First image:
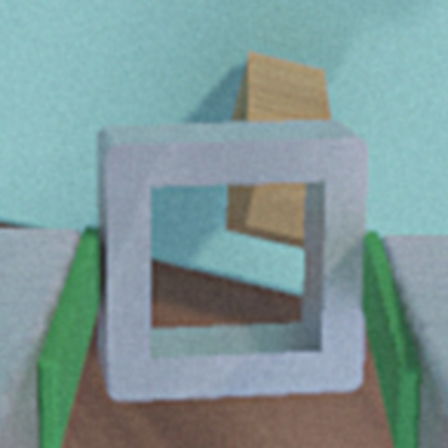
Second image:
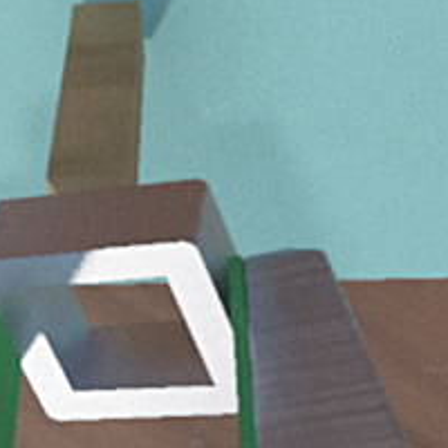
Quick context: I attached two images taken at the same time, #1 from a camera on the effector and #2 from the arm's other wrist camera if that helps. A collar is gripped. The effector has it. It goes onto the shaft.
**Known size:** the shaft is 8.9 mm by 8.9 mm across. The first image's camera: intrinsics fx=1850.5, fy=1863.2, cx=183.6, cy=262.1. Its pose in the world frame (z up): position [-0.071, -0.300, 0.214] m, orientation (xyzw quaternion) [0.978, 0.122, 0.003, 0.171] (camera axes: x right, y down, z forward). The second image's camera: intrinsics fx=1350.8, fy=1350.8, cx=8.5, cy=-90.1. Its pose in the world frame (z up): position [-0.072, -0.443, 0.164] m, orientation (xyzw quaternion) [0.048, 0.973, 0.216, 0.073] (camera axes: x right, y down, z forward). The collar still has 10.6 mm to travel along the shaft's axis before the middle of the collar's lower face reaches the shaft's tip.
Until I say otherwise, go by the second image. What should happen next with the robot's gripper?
Tilt the collar's rear end 8° to the right and 8° nearer to the camera, pivoting on its leading end. Roll it 13° clockwise, as seen from its rear end. Shift the collar 4.9 mm to the left and 2.7 mm further from the camera. Then slide it straight on.
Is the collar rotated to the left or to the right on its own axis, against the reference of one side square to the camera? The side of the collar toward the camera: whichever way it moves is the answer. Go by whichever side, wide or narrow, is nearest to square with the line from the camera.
left
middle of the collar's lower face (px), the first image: (221, 245)
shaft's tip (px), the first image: (282, 204)
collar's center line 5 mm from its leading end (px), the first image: (230, 259)
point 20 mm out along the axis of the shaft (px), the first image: (285, 276)
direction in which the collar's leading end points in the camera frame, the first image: [-0.14, -0.26, 0.96]
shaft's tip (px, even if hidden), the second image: (89, 218)
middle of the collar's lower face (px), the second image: (133, 269)
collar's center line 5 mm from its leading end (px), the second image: (124, 308)
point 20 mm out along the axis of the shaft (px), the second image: (75, 352)
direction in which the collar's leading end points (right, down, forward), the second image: [0.25, -0.54, 0.80]
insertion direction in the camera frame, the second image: [0.12, -0.43, 0.90]
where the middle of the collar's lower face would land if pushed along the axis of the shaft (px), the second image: (137, 203)
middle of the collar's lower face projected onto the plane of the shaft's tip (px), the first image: (223, 209)
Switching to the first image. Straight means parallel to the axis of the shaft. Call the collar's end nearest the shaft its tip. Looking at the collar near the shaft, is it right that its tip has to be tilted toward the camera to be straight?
Yes
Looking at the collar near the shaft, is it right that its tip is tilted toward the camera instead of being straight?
No
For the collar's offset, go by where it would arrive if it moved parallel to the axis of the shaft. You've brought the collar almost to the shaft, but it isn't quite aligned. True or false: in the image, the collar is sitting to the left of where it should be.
True
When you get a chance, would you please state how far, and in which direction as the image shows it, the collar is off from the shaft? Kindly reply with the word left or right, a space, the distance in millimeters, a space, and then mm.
left 5.6 mm
